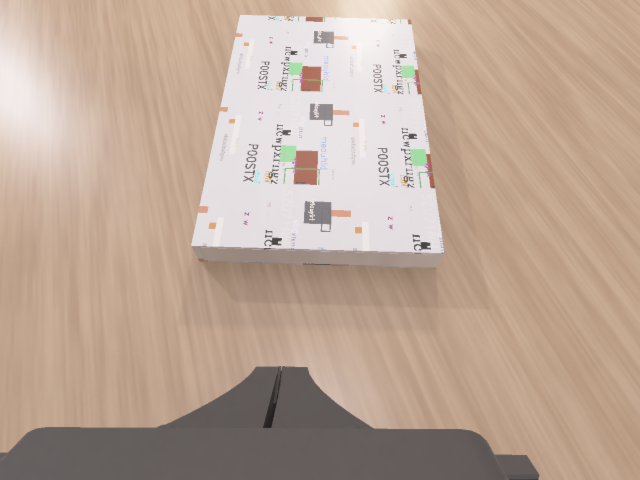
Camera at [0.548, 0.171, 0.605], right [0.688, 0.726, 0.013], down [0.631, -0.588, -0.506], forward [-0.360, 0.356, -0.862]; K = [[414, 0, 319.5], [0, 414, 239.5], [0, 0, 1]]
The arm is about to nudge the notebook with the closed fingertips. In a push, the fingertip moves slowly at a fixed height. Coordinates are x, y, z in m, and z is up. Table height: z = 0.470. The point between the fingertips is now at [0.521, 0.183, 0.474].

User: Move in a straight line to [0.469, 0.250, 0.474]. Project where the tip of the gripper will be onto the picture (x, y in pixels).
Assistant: [323, 164]

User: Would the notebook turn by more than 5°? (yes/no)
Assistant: no
